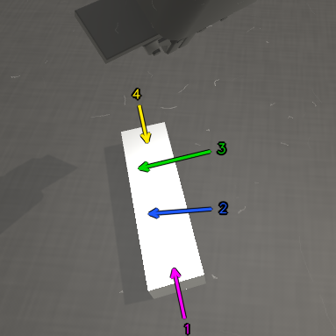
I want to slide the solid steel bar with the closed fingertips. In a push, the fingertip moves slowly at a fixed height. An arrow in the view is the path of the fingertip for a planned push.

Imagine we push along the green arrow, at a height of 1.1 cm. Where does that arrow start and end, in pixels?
From [209, 151] to [140, 168]

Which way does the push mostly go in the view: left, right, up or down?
left

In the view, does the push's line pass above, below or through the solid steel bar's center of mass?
Above it

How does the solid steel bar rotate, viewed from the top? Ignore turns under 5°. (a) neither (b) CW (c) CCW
c
